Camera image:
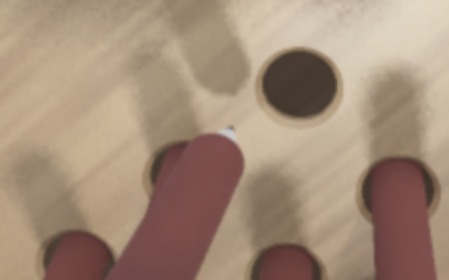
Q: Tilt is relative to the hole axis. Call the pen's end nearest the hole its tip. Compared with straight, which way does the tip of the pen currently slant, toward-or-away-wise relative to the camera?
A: Away from the camera
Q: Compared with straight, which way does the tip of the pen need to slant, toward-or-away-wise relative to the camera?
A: Toward the camera
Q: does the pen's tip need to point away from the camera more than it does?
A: no
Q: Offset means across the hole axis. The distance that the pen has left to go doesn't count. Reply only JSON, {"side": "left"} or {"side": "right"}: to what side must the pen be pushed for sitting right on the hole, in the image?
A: {"side": "right"}
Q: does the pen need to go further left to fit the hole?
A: no
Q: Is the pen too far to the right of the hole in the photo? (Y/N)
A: N
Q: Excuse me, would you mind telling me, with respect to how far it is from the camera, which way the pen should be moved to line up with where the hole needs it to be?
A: Nearer the camera
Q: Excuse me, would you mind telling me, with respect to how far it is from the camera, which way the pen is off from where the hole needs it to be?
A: Too far from the camera
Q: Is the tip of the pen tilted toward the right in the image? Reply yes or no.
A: yes
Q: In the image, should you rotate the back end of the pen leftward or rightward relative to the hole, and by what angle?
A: Rightward, 5°
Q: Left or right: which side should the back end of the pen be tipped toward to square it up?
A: Right
